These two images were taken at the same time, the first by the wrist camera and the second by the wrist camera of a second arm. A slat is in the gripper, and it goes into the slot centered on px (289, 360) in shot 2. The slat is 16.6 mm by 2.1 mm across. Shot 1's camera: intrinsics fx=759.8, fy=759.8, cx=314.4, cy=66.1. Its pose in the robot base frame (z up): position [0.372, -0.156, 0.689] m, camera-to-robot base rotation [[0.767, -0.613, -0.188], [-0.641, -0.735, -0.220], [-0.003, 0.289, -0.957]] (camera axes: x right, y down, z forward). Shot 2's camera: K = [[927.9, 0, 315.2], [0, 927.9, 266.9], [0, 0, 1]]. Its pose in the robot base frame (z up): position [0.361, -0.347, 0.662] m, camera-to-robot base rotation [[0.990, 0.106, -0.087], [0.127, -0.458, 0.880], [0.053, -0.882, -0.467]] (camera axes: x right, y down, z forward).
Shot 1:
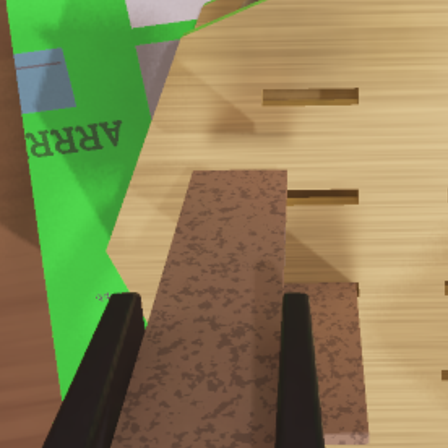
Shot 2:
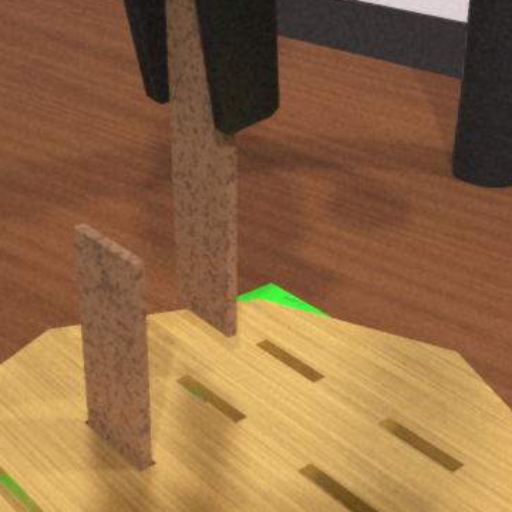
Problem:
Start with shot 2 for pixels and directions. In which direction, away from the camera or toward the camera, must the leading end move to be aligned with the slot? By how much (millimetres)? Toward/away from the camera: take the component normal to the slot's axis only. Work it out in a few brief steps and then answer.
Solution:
Shot 2: leading end at (206, 318), slot at (289, 360)
Shot 1: leading end at (240, 174), slot at (309, 97)
Let g be the gap along the axis, d the offset away from shot 2's camera, and s the offset to the right in shot 2
s ≈ -16.7 mm
In shot 2 it looks 7.5 mm out along the axis: 0.83 g + 0.55 d + 0.03 s = 7.5
In shot 1 it looks 14.1 mm out along the axis: 0.33 g - 0.58 d - 0.74 s = 14.1
Solving: g = 8.4 mm, d = 1.8 mm
=> Toward, 1.8 mm
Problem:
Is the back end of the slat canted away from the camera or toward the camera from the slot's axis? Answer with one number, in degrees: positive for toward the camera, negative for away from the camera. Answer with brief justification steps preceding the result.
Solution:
Leading end at (206, 318)
50 mm back along its center line: (201, 75)
If it were straight, that would be at (206, 72)
The difference has a component of 3.3 px toward the camera
At about 1.68 px/mm, that's 3.3 / 1.68 = 2.0 mm
Its back end leans asin(2.0 / 50) = 2° that way, so its leading end points away from the camera
=> +2
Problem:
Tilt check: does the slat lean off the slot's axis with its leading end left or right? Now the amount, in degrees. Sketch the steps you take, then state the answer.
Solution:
Leading end at (206, 318)
50 mm back along its center line: (201, 75)
If it were straight, that would be at (206, 72)
The difference has a component of 4.5 px left
At about 5.81 px/mm, that's 4.5 / 5.81 = 0.8 mm
Its back end leans asin(0.8 / 50) = 1° that way, so its leading end points right
=> Right, 1 degree
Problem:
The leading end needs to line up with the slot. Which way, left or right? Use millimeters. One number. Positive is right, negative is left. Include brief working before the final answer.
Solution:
Leading end at (206, 318), slot at (289, 360)
Gap along the axis ≈ 8.4 mm
Pushed straight in, it lands at (206, 353)
Its miss has a component of 82.6 px left
Scale that way ≈ 4.93 px/mm
Offset = 82.6 / 4.93 = 16.8 mm
=> +16.8
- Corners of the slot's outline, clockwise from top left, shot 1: (261, 89), (358, 87), (358, 104), (261, 106)
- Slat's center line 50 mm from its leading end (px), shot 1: (207, 375)
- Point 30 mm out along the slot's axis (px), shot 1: (307, 165)
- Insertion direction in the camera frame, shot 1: [0.00, -0.29, 0.96]
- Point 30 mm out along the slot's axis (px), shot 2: (295, 226)
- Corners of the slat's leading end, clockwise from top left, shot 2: (177, 302), (186, 299), (237, 334), (228, 338)
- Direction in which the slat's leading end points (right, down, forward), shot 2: [-0.04, 0.86, 0.50]
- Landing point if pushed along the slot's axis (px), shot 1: (244, 155)
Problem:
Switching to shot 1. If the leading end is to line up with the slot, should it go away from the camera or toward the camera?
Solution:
Toward
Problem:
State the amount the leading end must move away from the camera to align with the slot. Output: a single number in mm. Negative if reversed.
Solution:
-13.3
